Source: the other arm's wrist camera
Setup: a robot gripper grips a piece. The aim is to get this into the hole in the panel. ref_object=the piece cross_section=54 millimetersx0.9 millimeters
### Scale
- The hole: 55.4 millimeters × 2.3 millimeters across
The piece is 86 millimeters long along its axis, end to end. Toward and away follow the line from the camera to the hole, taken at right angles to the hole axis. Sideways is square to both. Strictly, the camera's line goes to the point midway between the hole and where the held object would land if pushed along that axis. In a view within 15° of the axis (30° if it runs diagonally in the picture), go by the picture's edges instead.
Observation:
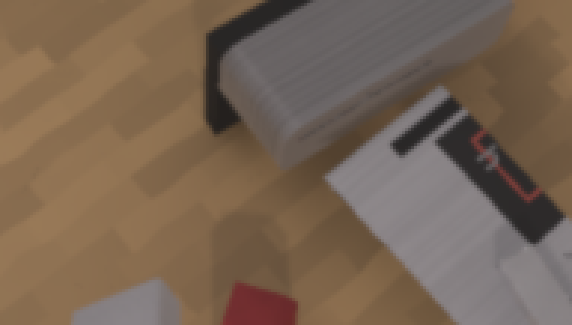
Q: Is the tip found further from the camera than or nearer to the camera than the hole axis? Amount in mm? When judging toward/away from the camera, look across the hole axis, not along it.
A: Can't tell exactly from this view: probably between 6.0 mm nearer and 8.0 mm further. A closer look or another angle would help.

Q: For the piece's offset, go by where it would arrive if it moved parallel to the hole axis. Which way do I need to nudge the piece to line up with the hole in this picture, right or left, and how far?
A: Right, 1.8 mm

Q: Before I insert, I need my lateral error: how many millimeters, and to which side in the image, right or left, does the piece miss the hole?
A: 1.8 mm, left
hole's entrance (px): [366, 99]
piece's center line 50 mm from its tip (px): [488, 241]
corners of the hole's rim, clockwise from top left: [298, 139], [431, 59], [430, 62], [297, 142]
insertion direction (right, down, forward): [-0.55, -0.80, 0.24]
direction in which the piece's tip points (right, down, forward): [-0.64, -0.74, 0.23]
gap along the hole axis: 10.4 mm
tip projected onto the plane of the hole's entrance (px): [364, 106]
